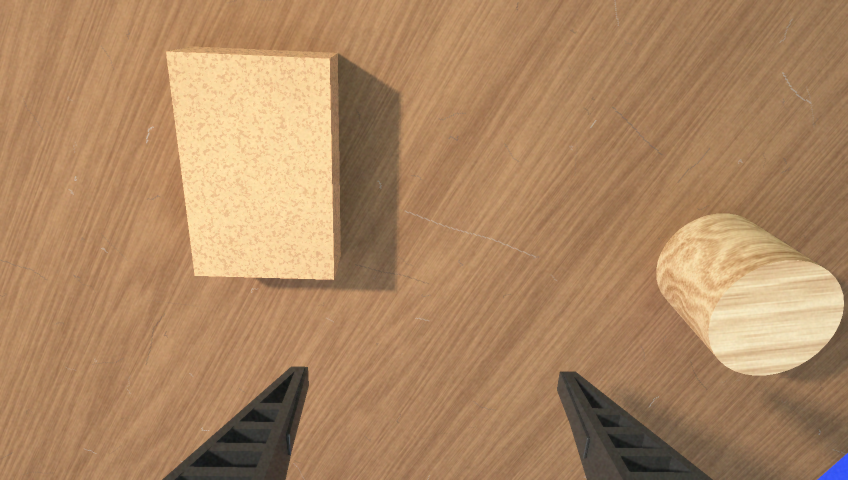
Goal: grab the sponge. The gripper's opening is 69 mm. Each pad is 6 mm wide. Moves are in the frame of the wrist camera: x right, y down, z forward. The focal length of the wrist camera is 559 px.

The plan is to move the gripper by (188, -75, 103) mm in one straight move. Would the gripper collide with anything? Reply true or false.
false

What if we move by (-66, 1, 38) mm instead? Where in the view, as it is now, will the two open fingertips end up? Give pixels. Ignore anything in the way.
(137, 351) and (340, 355)

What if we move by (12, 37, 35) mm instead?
(364, 461) and (568, 464)
